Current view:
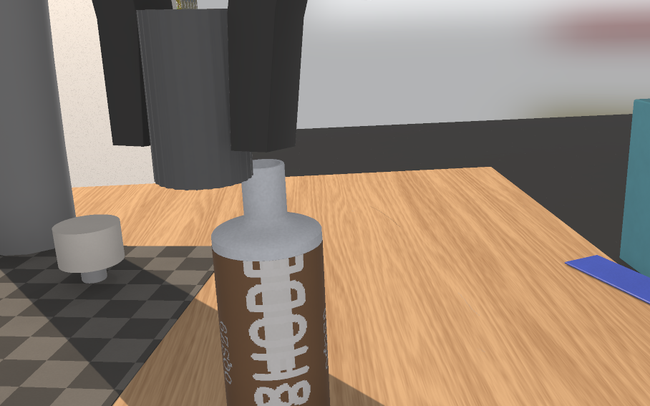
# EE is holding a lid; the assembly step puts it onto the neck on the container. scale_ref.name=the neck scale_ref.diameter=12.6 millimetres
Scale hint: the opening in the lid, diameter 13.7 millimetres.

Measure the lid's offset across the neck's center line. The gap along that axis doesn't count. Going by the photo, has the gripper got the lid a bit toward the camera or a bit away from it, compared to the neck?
A bit toward the camera, 55.6 mm.
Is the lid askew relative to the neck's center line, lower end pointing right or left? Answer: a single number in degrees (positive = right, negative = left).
-1
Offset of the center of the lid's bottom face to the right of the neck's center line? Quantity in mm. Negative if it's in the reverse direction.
-13.4
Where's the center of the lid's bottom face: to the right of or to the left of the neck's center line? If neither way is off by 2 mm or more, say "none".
left
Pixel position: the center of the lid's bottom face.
(204, 176)
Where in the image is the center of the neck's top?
(262, 163)
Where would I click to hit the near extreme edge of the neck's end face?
(263, 168)
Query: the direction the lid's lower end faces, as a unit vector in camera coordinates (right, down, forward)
[0.02, 0.96, 0.29]
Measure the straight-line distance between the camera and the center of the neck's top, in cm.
18.0 cm
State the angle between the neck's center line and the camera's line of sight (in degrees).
77
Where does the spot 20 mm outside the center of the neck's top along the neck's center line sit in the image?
(257, 93)
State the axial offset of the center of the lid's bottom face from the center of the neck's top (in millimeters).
10.7
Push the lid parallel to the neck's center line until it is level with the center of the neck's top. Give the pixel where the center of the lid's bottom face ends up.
(209, 228)
